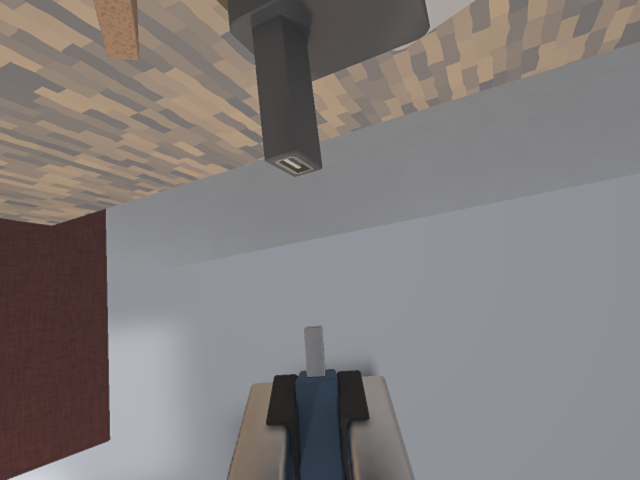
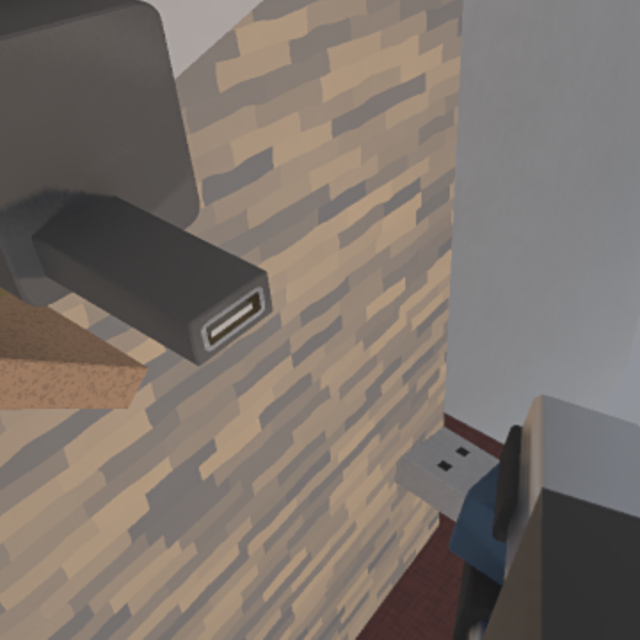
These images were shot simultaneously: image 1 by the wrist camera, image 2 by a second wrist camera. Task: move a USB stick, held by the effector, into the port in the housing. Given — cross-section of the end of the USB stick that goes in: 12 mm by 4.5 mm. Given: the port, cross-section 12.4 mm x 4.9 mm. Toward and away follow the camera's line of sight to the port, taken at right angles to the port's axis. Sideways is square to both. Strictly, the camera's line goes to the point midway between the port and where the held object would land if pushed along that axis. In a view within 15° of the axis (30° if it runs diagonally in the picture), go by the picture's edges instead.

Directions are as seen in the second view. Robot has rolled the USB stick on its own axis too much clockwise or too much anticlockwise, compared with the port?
clockwise
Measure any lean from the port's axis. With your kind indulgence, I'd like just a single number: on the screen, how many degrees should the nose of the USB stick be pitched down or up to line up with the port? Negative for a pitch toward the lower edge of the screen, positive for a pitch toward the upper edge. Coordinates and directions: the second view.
-3°
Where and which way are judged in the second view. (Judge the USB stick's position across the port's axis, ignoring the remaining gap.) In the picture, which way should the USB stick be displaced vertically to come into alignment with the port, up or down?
Up
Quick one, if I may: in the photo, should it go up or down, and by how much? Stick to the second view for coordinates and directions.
Up, 4.5 mm
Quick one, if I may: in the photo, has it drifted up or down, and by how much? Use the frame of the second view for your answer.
Down, 4.5 mm
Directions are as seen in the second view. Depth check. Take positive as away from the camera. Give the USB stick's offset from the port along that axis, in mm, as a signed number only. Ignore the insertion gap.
-7.6
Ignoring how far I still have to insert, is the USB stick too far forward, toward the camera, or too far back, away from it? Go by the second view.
It's too far forward.
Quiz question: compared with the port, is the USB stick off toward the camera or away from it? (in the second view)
Toward it
